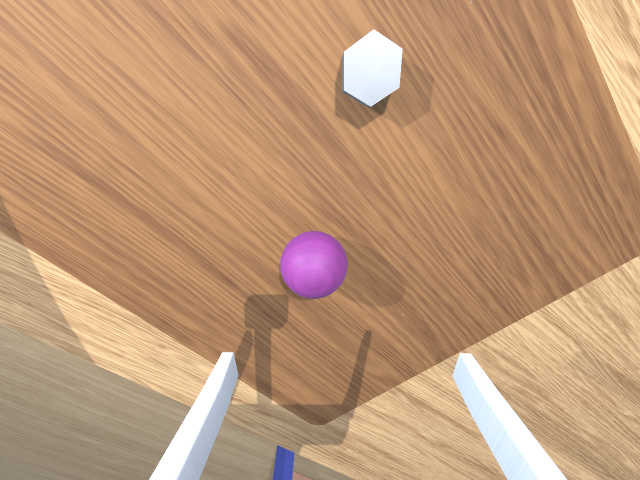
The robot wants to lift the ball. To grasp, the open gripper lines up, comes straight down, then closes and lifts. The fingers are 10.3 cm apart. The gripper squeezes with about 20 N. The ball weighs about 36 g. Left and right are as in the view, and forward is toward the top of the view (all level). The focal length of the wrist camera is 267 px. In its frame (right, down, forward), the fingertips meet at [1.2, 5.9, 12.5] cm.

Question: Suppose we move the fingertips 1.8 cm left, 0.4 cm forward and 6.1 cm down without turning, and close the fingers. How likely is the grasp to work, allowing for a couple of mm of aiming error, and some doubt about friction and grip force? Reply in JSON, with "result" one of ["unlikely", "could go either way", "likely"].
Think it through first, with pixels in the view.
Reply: Open fingertips: [235, 281] and [390, 281]
Their height above the table: 4.4 cm
Way in: clear.
The fingers overlap it by 0.5 cm from their tips.
They meet a corner or a slope.
That's too steep for friction to hold.
Answer: {"result": "unlikely"}
